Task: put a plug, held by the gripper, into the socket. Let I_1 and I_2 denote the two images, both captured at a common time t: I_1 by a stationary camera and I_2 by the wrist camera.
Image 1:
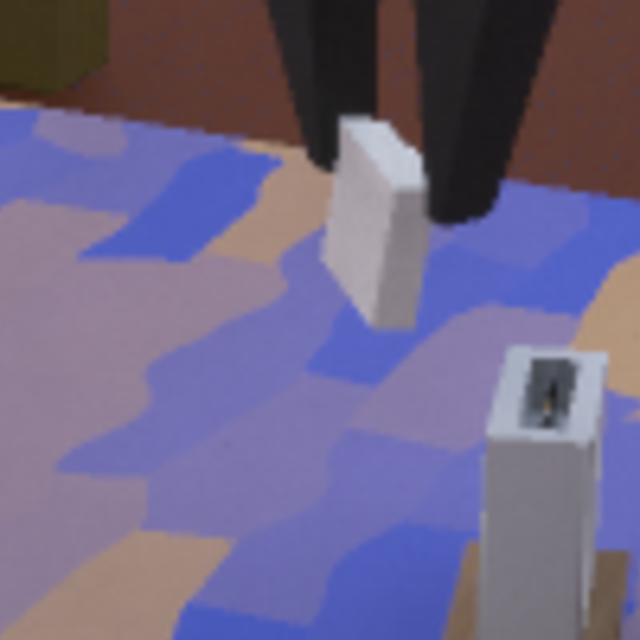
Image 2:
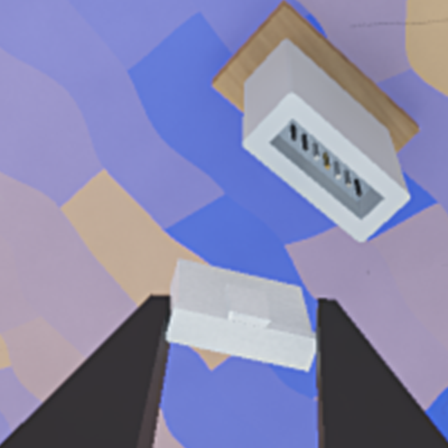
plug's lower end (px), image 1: [366, 295]
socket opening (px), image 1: [548, 393]
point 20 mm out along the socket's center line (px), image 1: [558, 232]
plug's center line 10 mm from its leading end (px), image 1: [379, 215]
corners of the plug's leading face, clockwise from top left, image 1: [321, 260], [361, 261], [413, 332], [371, 331]
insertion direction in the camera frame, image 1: [-0.09, 0.95, 0.29]
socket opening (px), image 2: [328, 171]
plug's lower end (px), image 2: [236, 285]
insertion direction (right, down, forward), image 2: [-0.04, -0.53, 0.84]
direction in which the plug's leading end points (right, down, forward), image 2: [-0.11, -0.46, 0.88]
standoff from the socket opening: 10 mm
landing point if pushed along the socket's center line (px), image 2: [237, 254]
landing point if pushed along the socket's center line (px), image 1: [363, 377]
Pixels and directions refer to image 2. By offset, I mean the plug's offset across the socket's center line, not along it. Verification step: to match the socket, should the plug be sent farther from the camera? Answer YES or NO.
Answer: NO
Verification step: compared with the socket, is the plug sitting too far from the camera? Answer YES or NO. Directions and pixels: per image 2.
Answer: YES
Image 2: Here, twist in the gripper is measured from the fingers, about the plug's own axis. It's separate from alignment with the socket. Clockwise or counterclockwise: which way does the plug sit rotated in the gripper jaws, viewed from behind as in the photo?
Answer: Clockwise
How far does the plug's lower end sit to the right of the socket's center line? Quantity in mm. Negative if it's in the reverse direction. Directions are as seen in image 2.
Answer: -16
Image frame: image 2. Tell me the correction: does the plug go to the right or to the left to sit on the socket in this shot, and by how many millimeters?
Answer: To the right, 16 millimeters
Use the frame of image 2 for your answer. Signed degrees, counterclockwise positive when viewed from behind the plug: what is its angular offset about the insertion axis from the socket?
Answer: +25
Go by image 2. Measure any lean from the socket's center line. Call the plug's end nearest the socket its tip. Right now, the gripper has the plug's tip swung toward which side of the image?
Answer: Left
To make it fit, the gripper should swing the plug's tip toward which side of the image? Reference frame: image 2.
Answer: Right
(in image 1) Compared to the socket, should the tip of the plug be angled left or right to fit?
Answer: Right.
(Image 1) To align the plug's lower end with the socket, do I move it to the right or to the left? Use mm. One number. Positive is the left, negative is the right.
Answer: -22
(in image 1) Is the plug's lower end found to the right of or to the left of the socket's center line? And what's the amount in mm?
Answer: 22 mm left
